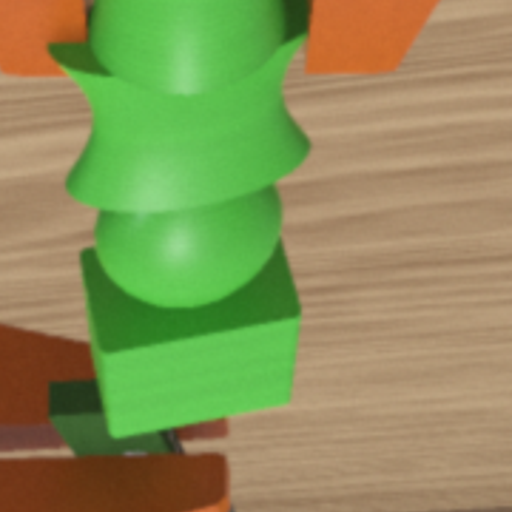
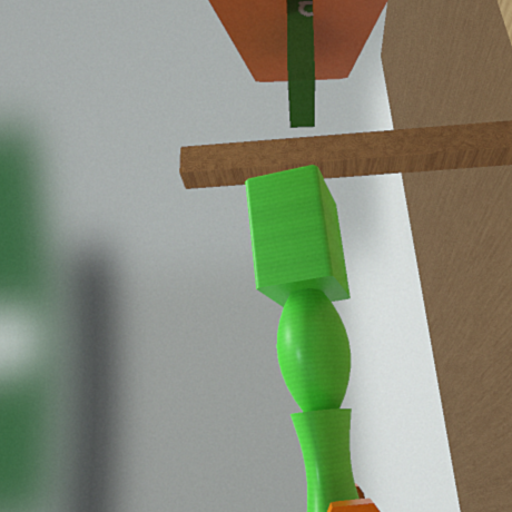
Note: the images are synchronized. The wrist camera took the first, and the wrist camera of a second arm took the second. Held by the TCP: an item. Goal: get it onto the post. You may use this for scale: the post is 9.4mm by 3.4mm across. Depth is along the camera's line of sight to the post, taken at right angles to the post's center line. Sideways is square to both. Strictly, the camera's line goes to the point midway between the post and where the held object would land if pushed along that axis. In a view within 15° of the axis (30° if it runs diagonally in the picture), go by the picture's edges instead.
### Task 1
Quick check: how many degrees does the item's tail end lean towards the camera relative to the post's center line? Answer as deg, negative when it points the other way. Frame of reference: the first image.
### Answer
-2

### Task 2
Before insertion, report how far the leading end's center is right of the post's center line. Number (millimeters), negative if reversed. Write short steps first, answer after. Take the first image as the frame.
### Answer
Leading end at (189, 373), post at (97, 395)
Gap along the axis ≈ 7.3 mm
Pushed straight on, it lands at (202, 403)
Its miss has a component of 89.9 px right
Scale that way ≈ 11.04 px/mm
Offset = 89.9 / 11.04 = 8.1 mm
Answer: 8.1

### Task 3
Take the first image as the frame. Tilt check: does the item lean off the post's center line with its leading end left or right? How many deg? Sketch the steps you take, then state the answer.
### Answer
Leading end at (189, 373)
30 mm back along its center line: (188, 160)
If it were straight, that would be at (120, 203)
The difference has a component of 80.9 px right
At about 14.98 px/mm, that's 80.9 / 14.98 = 5.4 mm
Its tail end leans asin(5.4 / 30) = 10° that way, so its leading end points left
Answer: 10° left

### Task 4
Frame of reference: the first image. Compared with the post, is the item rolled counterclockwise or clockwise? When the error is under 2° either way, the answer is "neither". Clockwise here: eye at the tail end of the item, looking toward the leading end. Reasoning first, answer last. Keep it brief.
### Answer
Across its leading end, its midline runs from (99, 390) to (279, 355)
Matched to the post, that would run from (98, 373) to (281, 373)
So it's rolled about 12° counterclockwise
Answer: Counterclockwise

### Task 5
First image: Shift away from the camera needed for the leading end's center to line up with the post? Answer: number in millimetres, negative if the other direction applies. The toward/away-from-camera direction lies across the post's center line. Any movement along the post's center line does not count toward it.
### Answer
5.3

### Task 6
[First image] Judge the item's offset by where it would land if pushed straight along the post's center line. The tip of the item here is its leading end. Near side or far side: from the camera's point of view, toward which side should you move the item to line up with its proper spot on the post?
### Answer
Far side
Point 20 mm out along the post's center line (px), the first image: (44, 303)
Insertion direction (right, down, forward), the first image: [0.19, 0.33, 0.93]
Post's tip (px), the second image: (301, 105)
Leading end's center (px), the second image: (293, 192)
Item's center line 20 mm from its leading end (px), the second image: (312, 334)
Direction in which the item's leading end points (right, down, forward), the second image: [-0.10, -0.95, 0.30]
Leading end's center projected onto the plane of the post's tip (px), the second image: (293, 148)

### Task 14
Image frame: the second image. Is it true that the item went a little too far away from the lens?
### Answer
Yes

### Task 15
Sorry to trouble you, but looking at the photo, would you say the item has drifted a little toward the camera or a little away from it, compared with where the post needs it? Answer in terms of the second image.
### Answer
away
